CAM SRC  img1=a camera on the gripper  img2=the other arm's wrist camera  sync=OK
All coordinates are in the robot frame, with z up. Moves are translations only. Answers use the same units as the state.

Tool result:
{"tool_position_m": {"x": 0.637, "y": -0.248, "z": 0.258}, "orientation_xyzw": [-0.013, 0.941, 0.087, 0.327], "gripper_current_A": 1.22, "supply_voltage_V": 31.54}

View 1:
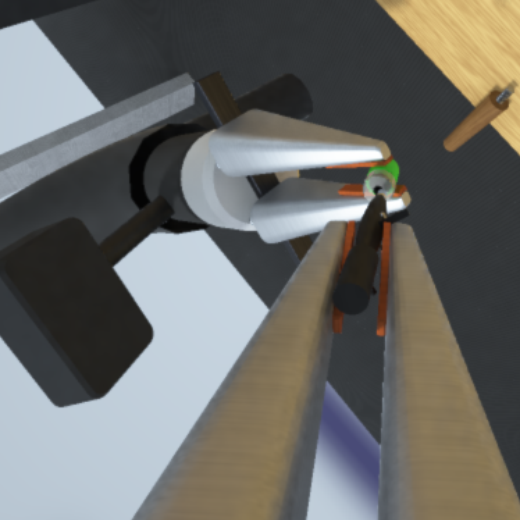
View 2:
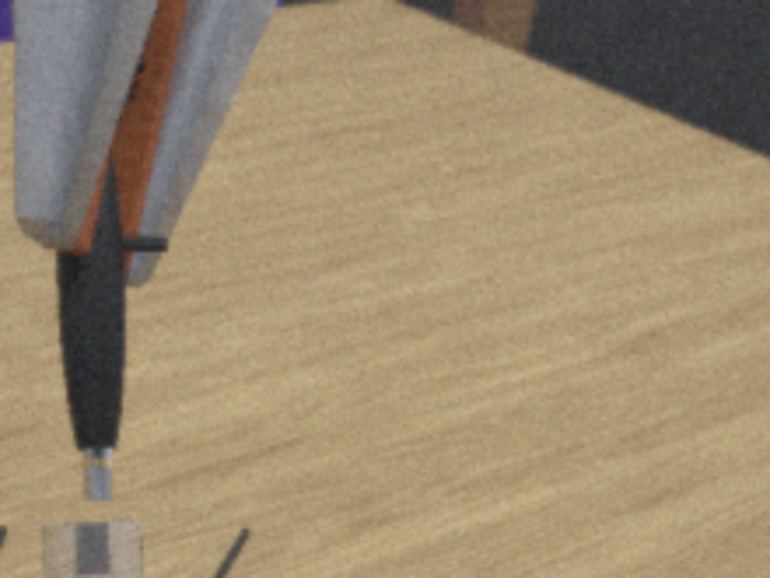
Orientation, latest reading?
[-0.013, 0.941, 0.087, 0.327]

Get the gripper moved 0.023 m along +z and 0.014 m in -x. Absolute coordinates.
{"x": 0.623, "y": -0.248, "z": 0.281}
